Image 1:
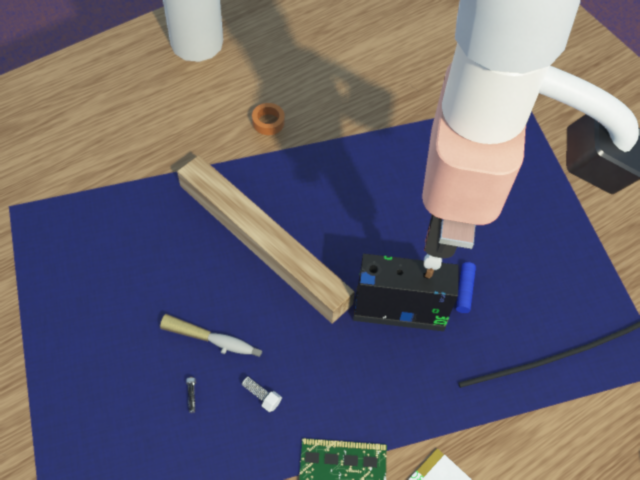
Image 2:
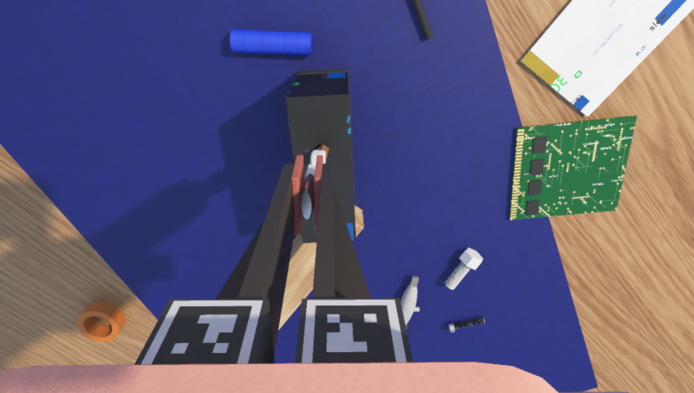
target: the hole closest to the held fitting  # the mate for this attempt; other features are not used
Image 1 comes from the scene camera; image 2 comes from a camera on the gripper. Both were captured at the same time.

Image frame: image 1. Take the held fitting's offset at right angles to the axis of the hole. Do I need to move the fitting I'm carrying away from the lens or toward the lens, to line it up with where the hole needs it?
I need to move it away from the lens.
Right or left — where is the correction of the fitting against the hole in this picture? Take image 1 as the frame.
Left
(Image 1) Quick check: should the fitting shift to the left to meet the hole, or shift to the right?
It should shift to the left.
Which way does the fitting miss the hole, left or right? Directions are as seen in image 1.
right
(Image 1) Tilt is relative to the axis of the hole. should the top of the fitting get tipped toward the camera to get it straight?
yes
